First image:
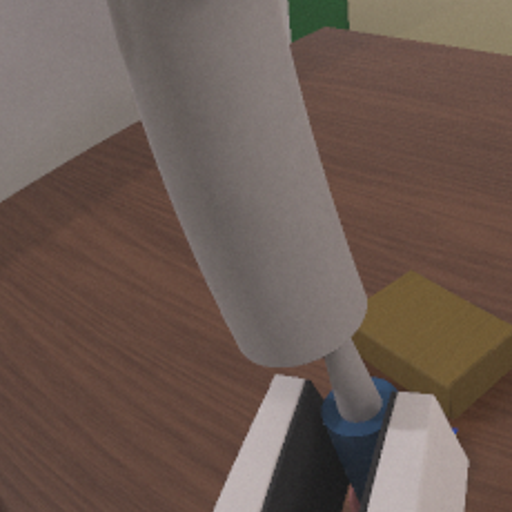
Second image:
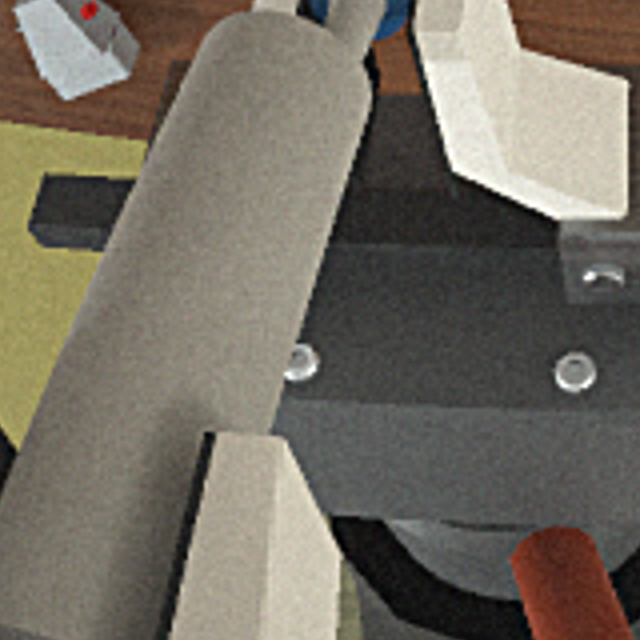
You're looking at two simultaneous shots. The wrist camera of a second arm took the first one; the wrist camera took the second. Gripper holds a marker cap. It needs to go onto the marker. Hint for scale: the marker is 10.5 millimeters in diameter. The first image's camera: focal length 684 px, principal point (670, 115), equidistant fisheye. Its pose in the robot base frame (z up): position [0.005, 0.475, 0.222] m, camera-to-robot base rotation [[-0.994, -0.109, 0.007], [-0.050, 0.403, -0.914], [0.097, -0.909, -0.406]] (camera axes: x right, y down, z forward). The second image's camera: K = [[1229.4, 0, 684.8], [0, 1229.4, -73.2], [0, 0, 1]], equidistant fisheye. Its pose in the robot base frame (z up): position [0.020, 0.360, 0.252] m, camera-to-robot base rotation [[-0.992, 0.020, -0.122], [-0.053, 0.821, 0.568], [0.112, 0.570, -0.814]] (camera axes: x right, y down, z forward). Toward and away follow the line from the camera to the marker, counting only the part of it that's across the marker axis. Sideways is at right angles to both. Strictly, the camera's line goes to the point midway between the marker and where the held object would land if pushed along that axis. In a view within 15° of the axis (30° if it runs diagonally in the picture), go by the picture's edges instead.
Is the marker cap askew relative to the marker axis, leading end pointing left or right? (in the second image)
right
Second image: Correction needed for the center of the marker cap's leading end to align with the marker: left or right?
right
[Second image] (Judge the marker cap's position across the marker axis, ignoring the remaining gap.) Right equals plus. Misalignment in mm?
-4.0 mm
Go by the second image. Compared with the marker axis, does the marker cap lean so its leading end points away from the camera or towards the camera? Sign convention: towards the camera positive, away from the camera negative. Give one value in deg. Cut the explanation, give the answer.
3
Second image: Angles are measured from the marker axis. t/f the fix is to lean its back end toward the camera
true
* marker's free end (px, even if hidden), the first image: (332, 332)
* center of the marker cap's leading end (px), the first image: (301, 319)
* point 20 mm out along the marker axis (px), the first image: (280, 159)
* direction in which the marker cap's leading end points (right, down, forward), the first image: [0.06, 0.90, 0.42]
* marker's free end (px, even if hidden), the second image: (333, 80)
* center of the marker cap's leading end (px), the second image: (285, 77)
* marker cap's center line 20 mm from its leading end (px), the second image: (213, 260)
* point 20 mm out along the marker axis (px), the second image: (281, 260)
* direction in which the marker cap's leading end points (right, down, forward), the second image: [0.04, -0.59, 0.81]
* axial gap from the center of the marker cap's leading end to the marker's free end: 0.06 cm
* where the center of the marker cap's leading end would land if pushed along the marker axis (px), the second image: (287, 72)
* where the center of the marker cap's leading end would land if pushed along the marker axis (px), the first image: (303, 324)
